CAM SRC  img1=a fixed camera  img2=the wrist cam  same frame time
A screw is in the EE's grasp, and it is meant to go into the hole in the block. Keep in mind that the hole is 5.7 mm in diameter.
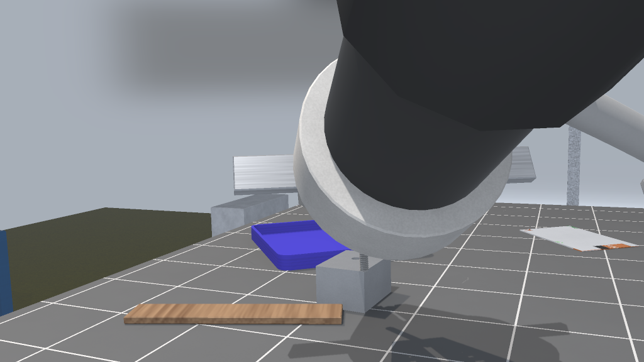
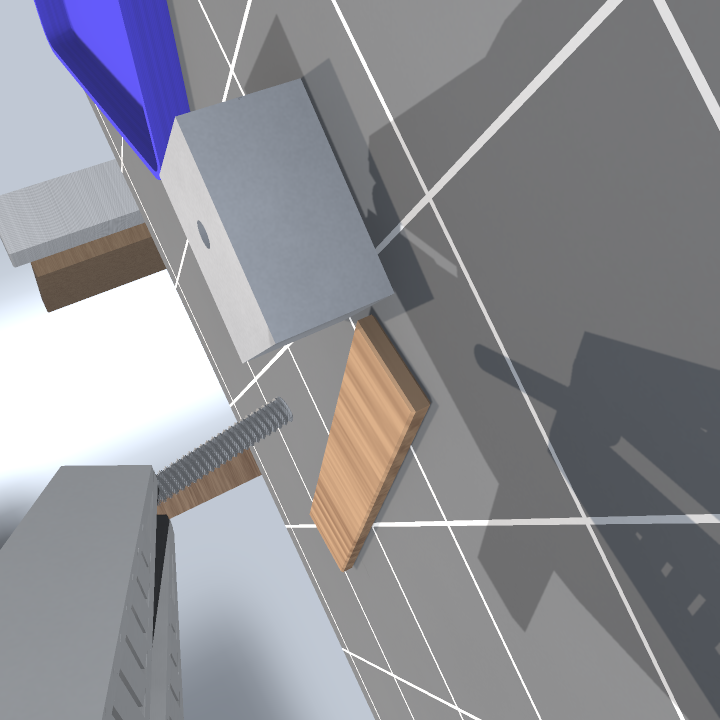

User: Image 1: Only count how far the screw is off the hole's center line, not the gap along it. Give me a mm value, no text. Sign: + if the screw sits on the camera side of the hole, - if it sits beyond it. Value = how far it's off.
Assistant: 41.2

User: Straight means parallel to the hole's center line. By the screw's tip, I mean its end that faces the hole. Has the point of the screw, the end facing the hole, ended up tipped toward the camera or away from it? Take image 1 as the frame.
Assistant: Away from it

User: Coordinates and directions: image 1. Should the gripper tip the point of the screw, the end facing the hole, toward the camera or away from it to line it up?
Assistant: Toward the camera

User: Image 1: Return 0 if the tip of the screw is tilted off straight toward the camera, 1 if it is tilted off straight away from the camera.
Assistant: 1

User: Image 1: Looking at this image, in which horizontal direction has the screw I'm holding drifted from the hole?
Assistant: To the right.

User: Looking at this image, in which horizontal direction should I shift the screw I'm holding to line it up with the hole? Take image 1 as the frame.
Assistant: To the left.

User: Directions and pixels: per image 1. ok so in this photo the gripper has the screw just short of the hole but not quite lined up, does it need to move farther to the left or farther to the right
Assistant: farther to the left
